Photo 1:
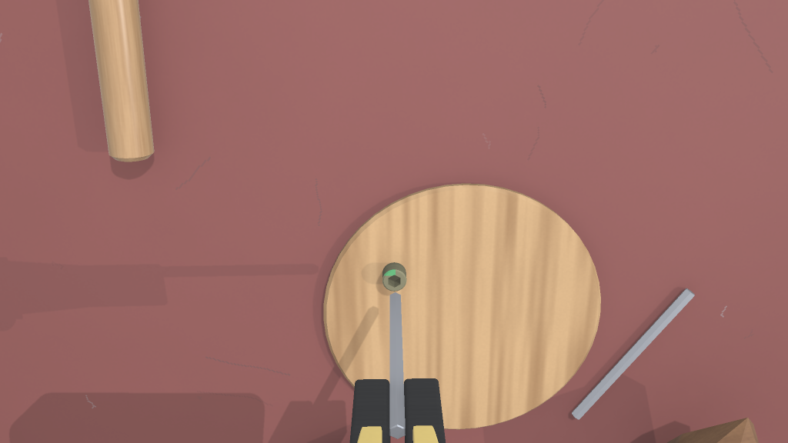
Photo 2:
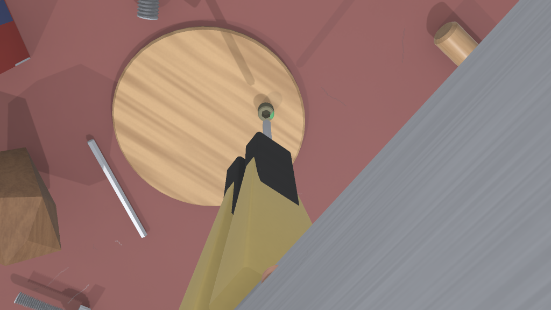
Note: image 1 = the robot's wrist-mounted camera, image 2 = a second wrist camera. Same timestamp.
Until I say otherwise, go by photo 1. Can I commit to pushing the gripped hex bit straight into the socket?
Yes. It's lined up and straight, so slide it straight in.
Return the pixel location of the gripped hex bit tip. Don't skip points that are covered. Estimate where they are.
(395, 297)
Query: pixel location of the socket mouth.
(394, 281)
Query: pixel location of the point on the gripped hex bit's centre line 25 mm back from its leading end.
(396, 350)
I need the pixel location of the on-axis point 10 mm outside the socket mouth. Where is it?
(394, 298)
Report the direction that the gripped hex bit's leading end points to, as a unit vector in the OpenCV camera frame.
[-0.01, -0.36, 0.93]
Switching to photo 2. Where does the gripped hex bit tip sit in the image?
(266, 123)
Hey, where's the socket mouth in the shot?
(266, 114)
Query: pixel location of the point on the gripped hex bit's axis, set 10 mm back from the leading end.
(267, 133)
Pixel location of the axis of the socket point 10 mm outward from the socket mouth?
(266, 123)
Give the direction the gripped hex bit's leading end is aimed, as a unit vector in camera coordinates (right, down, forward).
[-0.04, -0.43, 0.90]
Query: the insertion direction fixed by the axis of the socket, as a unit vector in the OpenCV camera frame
[-0.04, -0.43, 0.90]
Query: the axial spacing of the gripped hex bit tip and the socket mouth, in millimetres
9.6
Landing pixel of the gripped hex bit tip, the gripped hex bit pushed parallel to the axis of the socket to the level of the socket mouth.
(266, 114)
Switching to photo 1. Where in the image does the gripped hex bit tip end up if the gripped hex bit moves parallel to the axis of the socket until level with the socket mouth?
(394, 280)
